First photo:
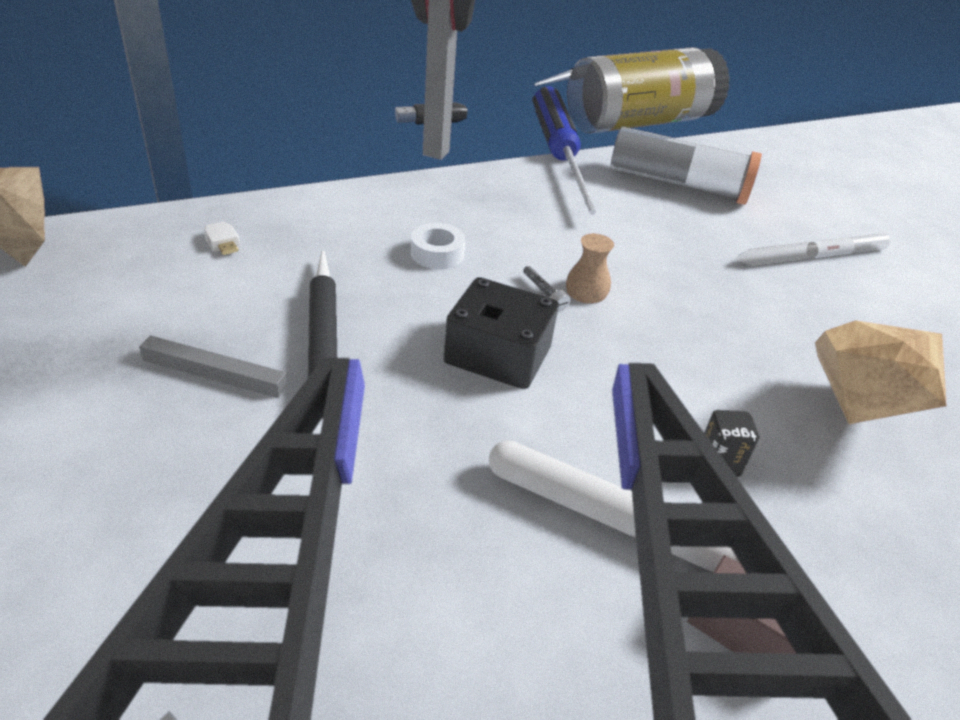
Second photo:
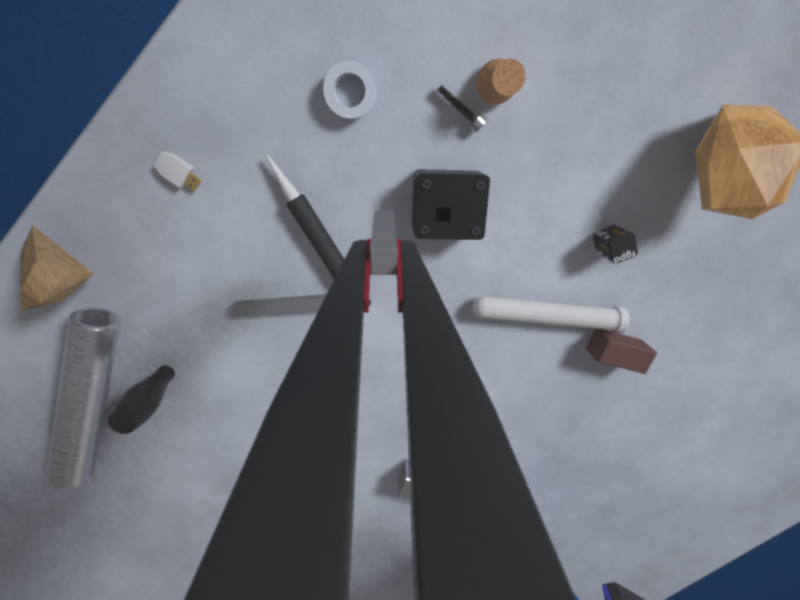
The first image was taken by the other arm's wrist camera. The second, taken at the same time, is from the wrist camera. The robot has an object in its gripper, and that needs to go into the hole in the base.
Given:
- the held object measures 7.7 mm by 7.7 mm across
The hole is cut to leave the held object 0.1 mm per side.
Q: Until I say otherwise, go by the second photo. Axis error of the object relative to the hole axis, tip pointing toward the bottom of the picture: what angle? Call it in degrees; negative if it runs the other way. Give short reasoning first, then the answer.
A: Tip at (383, 219)
50 mm back along its center line: (383, 252)
If it were straight, that would be at (383, 252)
The difference has a component of 0.0 px toward the bottom of the picture
At about 3.17 px/mm, that's 0.0 / 3.17 = 0.0 mm
Its tail end leans asin(0.0 / 50) = 0° that way
=> 0

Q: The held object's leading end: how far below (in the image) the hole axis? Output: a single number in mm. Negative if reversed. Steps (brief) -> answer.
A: Tip at (383, 219), hole at (443, 215)
Gap along the axis ≈ 58.9 mm
Pushed straight in, it lands at (383, 197)
Its miss has a component of 17.6 px toward the top of the picture
Scale that way ≈ 1.87 px/mm
Offset = 17.6 / 1.87 = 9.4 mm
=> -9.4
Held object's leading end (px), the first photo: (435, 153)
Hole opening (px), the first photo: (491, 311)
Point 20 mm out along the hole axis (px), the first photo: (496, 271)
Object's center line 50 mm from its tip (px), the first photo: (443, 18)
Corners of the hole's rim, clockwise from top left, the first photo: (485, 303), (503, 309), (496, 319), (478, 313)
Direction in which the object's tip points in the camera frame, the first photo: [-0.09, 0.75, 0.66]
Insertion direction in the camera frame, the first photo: [-0.09, 0.75, 0.66]
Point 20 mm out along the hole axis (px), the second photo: (448, 222)
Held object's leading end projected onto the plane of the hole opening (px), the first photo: (429, 279)
